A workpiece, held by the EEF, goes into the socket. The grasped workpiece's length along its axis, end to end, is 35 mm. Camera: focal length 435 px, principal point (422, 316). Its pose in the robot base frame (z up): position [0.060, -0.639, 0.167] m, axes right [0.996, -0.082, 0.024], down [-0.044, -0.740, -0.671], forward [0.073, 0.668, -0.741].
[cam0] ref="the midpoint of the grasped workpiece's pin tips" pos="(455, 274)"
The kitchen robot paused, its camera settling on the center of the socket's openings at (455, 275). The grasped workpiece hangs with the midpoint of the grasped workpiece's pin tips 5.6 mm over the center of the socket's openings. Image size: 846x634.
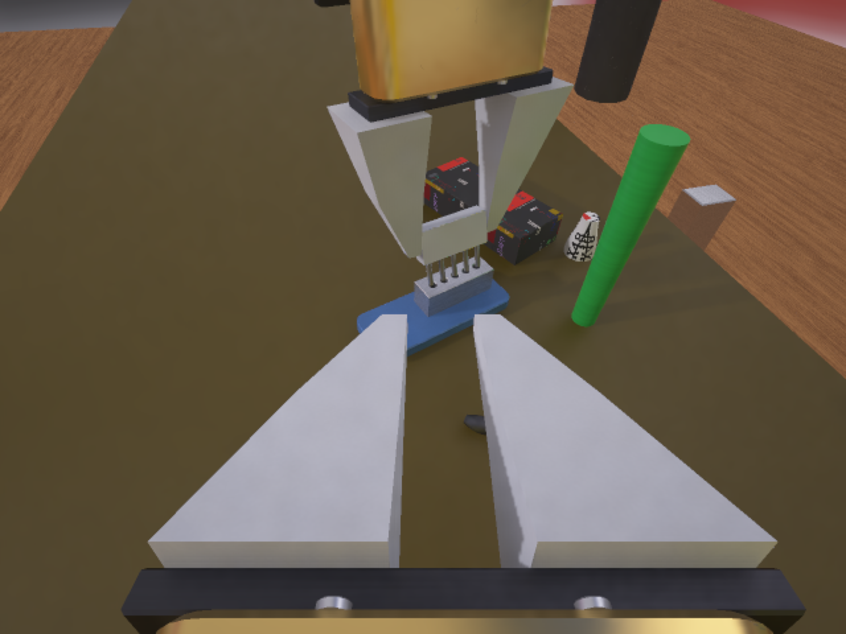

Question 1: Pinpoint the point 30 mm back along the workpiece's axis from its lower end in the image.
(450, 227)
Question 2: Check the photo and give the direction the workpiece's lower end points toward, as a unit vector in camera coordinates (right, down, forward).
[0.13, 0.80, 0.59]
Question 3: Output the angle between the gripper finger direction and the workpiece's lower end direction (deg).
10°
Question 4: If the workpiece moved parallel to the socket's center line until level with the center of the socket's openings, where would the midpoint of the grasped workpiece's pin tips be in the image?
(454, 281)
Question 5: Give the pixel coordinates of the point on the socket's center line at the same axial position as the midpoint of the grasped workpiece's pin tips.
(455, 268)
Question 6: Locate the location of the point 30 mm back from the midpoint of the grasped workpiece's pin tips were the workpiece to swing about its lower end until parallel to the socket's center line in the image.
(459, 233)
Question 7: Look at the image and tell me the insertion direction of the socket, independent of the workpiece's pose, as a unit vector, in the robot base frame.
[0.00, 0.00, -1.00]
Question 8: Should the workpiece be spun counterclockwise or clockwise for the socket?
Counterclockwise
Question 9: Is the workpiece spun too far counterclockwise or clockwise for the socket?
Clockwise
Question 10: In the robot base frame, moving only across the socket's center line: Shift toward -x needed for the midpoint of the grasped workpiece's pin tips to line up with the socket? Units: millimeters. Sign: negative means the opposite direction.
-1.2
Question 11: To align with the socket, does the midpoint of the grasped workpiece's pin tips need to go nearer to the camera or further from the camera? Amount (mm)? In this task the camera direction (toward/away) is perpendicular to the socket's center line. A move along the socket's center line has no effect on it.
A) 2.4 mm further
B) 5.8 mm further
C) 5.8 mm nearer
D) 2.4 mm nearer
B
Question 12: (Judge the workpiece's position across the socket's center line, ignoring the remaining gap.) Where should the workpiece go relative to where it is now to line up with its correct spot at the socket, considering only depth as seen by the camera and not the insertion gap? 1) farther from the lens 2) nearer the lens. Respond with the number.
1
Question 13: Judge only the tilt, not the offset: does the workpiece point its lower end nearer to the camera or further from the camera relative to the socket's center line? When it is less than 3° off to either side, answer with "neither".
nearer
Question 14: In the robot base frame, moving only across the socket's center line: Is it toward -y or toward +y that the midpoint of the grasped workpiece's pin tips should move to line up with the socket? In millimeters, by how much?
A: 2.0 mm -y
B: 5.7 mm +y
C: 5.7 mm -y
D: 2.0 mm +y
B
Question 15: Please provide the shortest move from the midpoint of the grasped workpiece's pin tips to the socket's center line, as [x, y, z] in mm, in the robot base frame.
[1.2, 5.7, 0.0]
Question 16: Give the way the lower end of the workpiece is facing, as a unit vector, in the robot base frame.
[0.14, -0.21, -0.97]
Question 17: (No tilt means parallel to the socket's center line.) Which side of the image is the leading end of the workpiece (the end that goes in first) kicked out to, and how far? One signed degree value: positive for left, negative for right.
-10°
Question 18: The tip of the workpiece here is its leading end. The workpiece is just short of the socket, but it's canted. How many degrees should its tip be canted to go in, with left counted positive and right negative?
+10°
